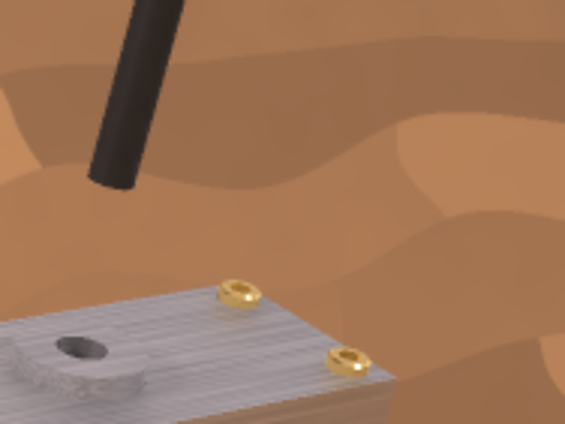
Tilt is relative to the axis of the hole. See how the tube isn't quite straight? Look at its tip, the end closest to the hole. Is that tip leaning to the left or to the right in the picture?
Left
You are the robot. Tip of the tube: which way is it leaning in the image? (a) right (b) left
b
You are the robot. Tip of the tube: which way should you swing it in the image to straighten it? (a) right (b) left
a
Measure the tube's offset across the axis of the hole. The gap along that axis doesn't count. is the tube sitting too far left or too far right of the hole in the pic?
too far left
